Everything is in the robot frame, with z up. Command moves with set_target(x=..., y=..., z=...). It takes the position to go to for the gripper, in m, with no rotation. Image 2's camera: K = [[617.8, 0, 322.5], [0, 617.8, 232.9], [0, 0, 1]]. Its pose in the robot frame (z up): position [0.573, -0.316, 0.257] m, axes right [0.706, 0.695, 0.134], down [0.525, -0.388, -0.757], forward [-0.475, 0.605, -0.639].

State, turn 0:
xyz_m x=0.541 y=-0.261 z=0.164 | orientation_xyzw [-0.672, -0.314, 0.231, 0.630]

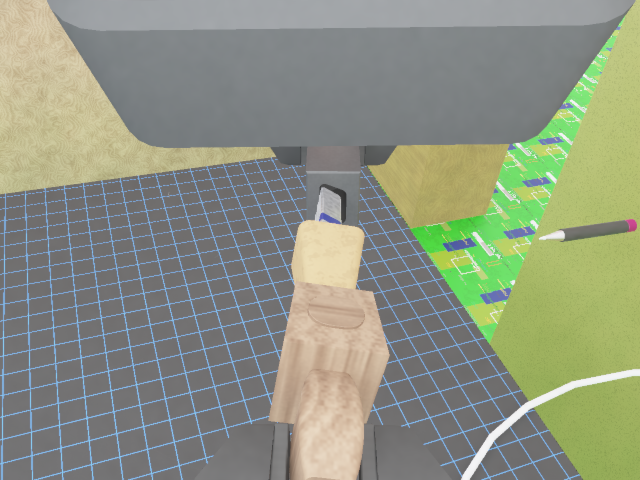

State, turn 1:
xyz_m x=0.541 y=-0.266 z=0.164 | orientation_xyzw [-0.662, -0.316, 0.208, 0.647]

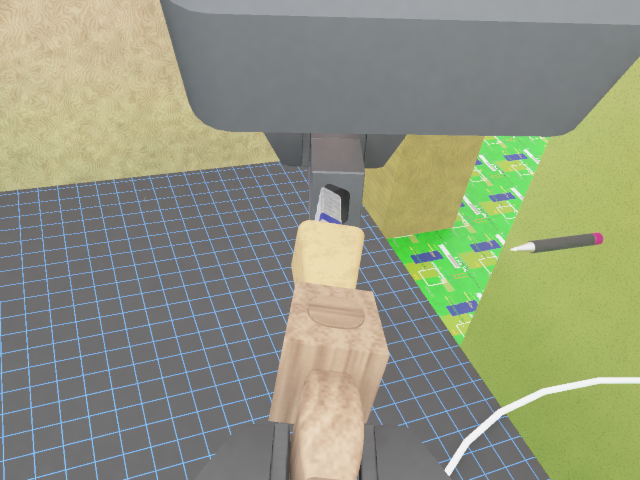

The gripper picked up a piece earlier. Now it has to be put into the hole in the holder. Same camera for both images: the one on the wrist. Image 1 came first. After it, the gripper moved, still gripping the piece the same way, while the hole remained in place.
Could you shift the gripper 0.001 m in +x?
set_target(x=0.542, y=-0.266, z=0.164)
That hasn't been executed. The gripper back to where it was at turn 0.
set_target(x=0.541, y=-0.261, z=0.164)
